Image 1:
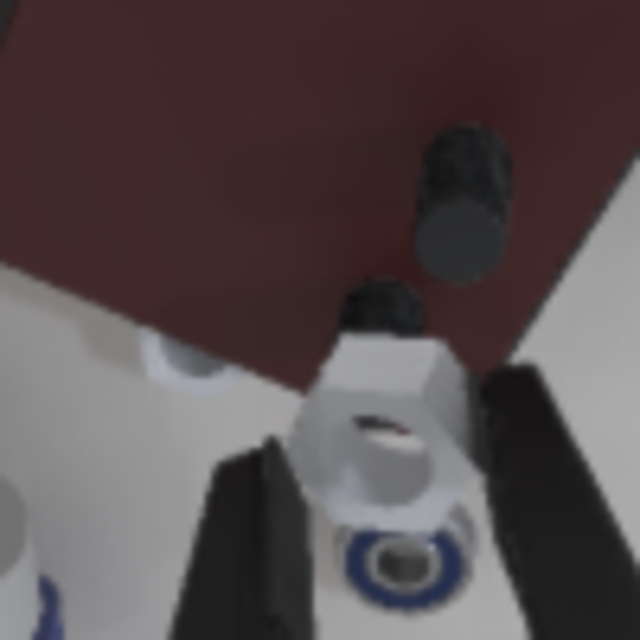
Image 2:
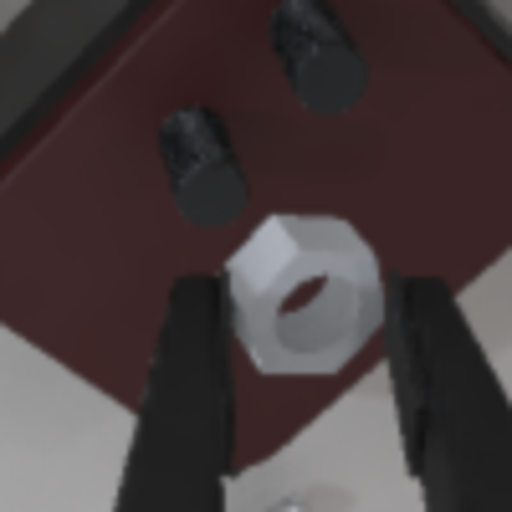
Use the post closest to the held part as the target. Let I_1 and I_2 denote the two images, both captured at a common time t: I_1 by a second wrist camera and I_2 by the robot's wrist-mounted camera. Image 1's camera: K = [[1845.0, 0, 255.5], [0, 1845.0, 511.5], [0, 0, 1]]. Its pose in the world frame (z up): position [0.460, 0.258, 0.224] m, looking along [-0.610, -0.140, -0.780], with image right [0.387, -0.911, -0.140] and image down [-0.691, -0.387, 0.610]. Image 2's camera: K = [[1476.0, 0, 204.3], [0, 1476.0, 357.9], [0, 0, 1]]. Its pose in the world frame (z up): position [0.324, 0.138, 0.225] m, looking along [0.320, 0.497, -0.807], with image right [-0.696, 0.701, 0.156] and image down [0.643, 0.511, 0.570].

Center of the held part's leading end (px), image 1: (400, 406)
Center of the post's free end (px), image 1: (459, 244)
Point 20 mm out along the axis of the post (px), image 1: (447, 350)
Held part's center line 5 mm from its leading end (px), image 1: (386, 439)
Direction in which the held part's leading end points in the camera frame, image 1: [0.31, -0.63, 0.71]
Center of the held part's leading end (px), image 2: (288, 276)
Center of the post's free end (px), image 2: (212, 197)
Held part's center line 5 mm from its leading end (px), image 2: (305, 298)
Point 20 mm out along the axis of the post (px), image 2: (239, 278)
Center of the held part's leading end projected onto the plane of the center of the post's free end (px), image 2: (251, 179)
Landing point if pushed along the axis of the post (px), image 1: (418, 275)

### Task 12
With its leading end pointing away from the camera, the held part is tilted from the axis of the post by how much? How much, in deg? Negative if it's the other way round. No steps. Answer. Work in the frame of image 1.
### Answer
-4

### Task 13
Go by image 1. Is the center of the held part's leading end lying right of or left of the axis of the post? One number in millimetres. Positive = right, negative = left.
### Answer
-3.7

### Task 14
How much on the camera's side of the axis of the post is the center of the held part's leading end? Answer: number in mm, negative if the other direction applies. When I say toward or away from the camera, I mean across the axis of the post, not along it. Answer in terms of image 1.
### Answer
-4.2

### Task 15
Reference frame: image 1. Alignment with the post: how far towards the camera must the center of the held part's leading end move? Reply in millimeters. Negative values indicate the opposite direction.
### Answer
4.2

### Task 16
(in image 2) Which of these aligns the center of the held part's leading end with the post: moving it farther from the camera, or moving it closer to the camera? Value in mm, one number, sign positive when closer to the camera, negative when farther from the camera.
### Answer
-0.6
